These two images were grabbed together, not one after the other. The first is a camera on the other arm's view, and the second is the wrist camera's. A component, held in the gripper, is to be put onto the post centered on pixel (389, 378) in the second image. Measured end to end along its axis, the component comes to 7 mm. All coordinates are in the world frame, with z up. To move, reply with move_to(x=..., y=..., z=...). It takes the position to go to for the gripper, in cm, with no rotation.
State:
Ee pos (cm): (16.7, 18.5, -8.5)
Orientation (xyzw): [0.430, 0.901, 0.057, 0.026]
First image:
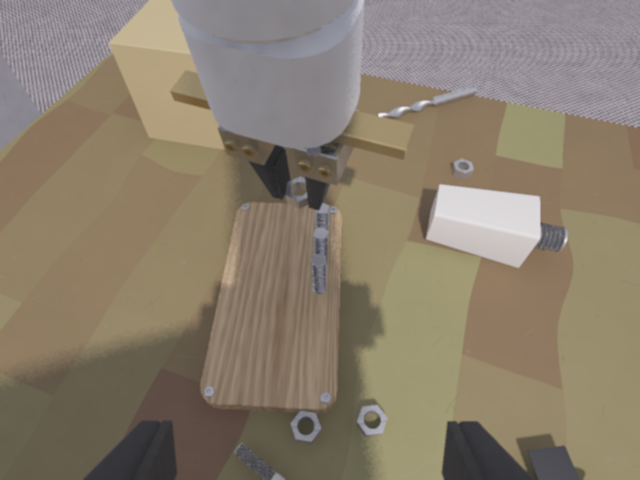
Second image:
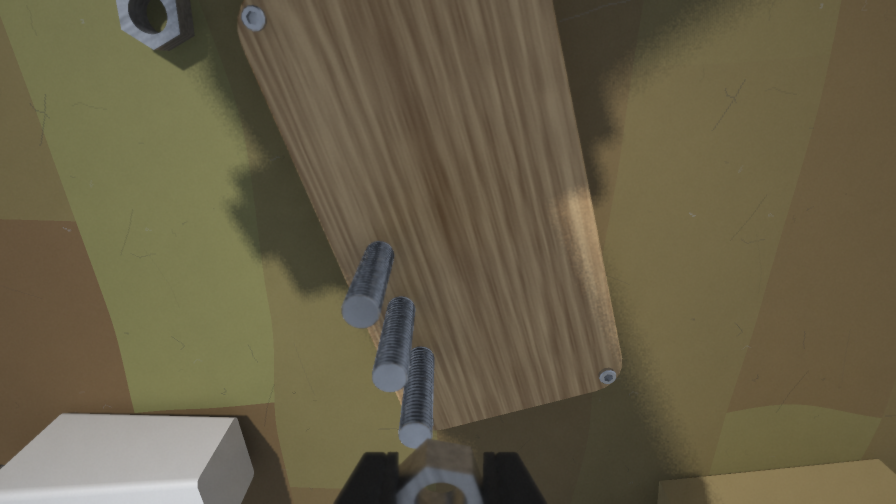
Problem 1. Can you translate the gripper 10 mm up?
move_to(x=16.7, y=18.5, z=-7.5)
